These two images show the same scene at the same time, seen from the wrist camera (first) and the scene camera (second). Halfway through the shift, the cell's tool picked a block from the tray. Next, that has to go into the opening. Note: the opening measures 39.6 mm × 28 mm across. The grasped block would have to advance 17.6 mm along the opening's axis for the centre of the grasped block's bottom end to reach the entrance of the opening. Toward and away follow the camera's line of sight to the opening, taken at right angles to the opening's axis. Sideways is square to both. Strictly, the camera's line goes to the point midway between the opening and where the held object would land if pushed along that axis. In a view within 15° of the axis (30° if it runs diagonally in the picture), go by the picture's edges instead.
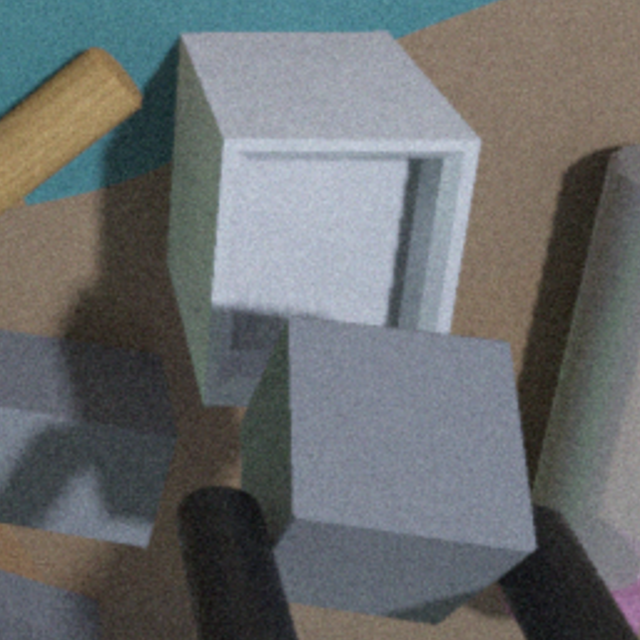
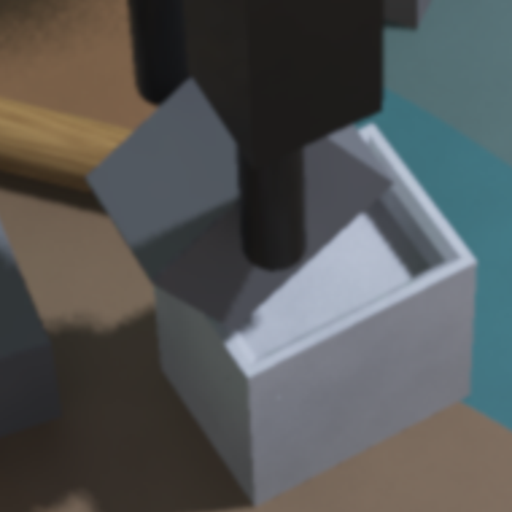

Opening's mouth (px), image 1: (334, 280)
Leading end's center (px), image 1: (361, 383)
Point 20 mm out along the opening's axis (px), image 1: (370, 356)
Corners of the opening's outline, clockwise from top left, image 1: (249, 163), (448, 164), (413, 390), (230, 385)
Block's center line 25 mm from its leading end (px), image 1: (371, 564)
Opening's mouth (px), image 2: (312, 247)
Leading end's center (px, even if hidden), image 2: (280, 206)
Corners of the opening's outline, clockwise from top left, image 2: (177, 239), (365, 147), (446, 255), (256, 352)
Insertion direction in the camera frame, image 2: [0.00, 0.51, 0.86]
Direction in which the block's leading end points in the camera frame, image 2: [0.51, 0.28, 0.81]
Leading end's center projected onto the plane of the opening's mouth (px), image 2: (282, 262)
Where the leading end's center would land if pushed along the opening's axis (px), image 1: (330, 315)

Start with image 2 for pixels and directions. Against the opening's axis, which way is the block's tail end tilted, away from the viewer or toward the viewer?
Toward

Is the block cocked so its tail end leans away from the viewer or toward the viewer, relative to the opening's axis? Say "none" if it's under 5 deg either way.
Toward

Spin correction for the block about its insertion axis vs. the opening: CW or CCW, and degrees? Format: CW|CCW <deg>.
CCW 2.0

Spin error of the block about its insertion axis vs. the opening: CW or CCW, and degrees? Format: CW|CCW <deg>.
CW 2.0

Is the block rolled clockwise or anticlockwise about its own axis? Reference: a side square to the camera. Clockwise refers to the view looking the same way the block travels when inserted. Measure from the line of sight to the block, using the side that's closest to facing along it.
Clockwise

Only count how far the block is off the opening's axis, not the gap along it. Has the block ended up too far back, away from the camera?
No

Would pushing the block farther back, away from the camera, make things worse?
No

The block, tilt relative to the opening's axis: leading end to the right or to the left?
Right

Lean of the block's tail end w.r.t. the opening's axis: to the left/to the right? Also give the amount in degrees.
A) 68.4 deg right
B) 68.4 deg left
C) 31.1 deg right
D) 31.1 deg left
D

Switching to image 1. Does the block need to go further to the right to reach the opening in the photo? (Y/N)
Y
